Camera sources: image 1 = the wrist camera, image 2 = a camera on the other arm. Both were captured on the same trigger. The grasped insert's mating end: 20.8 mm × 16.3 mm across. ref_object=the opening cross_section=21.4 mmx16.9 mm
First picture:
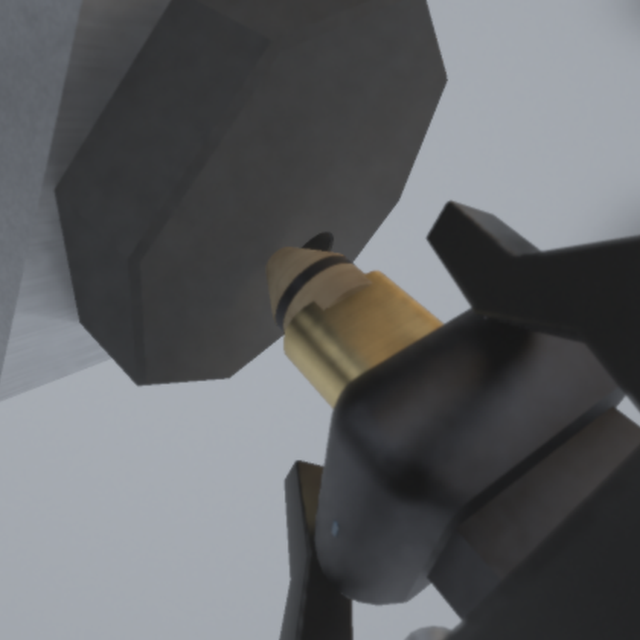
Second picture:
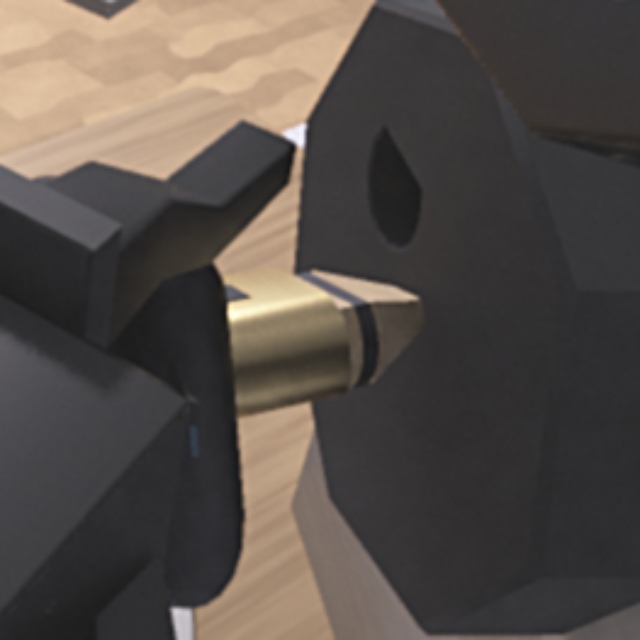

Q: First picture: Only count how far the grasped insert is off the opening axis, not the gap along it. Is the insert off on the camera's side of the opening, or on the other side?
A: the camera's side

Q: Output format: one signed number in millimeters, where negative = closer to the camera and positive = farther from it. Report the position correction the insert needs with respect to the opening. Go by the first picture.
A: 22.5

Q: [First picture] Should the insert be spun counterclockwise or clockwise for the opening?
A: Clockwise

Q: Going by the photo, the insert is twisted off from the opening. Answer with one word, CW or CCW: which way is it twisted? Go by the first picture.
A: CCW

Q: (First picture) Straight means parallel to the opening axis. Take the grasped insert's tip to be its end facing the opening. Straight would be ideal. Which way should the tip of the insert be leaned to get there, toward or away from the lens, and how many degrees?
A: Toward the lens, 13°
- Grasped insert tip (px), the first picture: (280, 262)
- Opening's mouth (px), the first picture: (305, 266)
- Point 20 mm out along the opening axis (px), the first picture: (365, 313)
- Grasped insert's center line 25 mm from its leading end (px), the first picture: (354, 333)
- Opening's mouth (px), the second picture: (393, 186)
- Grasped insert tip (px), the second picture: (408, 307)
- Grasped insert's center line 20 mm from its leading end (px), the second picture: (298, 330)
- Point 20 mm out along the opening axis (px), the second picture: (280, 185)
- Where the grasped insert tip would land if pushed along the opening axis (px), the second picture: (425, 307)
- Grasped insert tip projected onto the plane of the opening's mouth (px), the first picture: (271, 255)
